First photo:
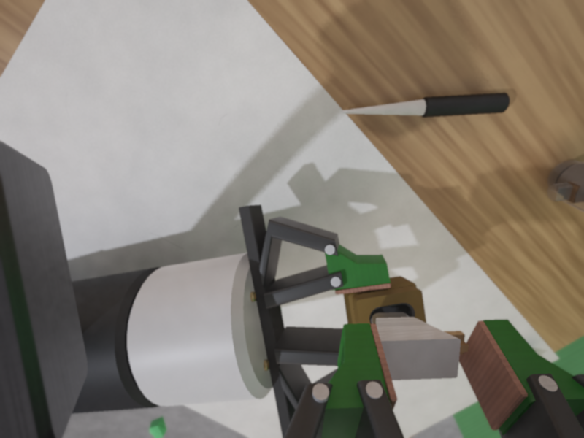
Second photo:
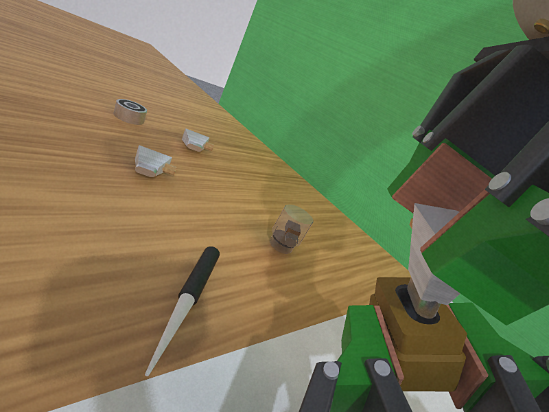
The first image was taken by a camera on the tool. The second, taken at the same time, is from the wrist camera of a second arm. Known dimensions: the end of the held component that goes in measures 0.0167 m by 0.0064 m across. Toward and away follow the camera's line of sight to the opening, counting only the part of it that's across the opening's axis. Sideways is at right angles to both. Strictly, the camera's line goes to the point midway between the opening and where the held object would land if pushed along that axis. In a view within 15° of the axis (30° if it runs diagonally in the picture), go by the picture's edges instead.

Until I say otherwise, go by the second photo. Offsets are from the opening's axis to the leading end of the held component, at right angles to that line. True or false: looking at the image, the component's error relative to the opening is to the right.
True
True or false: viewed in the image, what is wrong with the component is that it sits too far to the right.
True
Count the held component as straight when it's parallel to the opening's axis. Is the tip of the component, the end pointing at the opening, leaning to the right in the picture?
No
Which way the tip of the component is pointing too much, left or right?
It points too much to the left.
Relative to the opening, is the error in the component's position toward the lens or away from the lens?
Toward the lens
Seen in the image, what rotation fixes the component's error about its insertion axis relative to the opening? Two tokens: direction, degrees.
anticlockwise 7.7
